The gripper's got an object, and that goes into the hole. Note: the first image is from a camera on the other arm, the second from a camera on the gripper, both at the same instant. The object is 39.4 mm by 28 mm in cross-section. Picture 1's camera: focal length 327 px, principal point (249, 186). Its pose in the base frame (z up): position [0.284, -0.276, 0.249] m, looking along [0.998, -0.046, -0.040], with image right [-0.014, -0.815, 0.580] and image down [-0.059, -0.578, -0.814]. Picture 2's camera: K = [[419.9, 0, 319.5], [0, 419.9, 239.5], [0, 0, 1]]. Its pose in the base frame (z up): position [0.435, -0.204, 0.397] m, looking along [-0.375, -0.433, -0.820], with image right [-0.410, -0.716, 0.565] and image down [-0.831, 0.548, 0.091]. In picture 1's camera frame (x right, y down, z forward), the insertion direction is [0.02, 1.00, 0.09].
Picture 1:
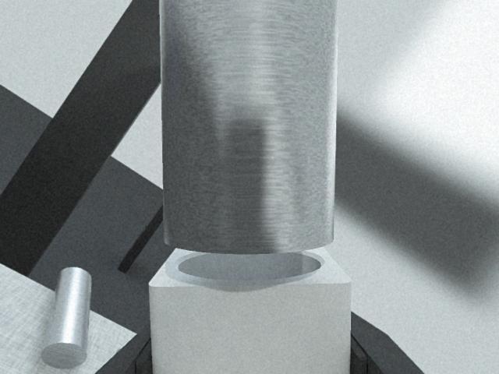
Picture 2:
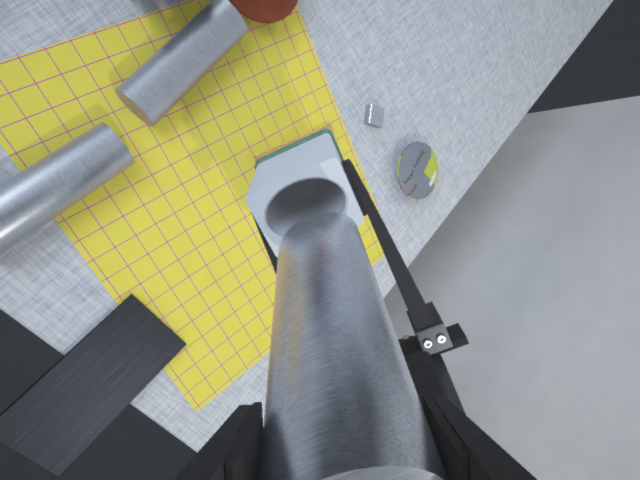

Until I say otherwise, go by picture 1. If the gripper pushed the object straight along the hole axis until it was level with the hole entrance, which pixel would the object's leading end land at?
(250, 278)
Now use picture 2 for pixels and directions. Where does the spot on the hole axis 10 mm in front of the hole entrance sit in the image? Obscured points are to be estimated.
(305, 218)
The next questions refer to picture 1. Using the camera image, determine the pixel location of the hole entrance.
(249, 260)
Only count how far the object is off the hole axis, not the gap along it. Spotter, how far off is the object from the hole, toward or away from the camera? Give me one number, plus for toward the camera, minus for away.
+13.8 mm
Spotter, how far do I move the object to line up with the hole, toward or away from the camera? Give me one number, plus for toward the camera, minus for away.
-13.8 mm
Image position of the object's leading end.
(249, 237)
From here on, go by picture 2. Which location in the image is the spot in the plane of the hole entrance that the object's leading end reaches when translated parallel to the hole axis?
(317, 234)
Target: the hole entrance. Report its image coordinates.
(305, 210)
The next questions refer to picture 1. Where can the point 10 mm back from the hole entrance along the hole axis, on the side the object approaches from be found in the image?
(248, 225)
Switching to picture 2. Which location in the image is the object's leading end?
(318, 243)
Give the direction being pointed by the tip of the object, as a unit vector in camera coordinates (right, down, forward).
[-0.05, -0.40, 0.91]
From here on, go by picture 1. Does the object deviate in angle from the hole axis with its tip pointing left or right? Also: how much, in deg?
1.0° left
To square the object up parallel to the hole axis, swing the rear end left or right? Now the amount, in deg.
1.0° left
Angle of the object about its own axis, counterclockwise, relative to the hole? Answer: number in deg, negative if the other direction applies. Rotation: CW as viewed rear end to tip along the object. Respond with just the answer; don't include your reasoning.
3.0
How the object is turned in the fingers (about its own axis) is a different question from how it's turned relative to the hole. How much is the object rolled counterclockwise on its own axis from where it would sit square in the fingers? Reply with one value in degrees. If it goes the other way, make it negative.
23.6
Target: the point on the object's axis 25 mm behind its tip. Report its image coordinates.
(249, 130)
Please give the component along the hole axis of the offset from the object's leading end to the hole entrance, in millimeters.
9.9
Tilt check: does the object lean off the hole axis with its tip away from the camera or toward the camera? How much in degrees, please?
0.7° toward
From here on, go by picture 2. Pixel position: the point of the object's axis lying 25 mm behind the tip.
(321, 268)
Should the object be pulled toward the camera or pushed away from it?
pulled
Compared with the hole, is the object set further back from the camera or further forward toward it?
Further back
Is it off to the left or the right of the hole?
right
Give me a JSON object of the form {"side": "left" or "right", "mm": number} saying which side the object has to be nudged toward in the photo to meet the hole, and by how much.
{"side": "left", "mm": 5.0}
